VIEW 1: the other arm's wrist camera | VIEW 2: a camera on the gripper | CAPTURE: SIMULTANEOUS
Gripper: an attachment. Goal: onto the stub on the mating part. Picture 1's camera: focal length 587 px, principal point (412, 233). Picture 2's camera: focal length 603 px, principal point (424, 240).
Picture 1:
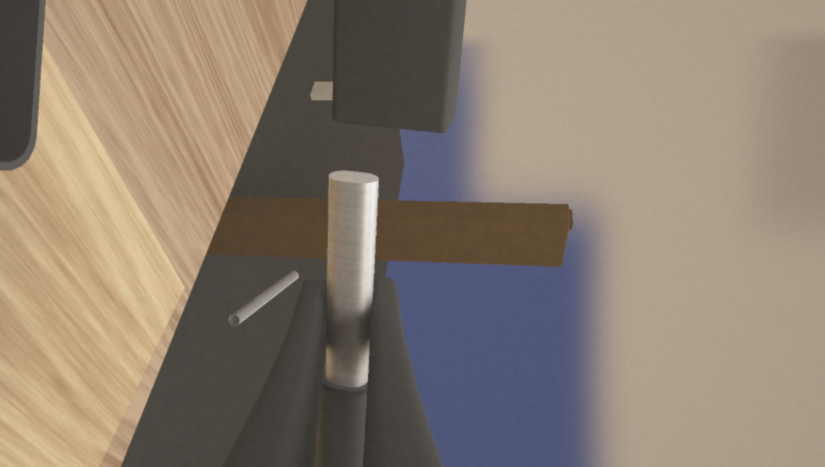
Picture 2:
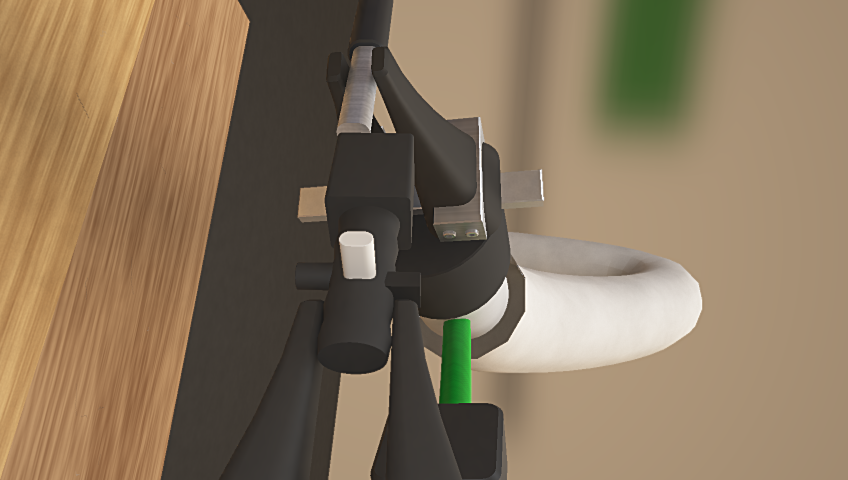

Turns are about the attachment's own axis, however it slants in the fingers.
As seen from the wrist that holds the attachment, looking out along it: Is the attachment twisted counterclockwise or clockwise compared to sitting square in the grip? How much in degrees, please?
0 degrees
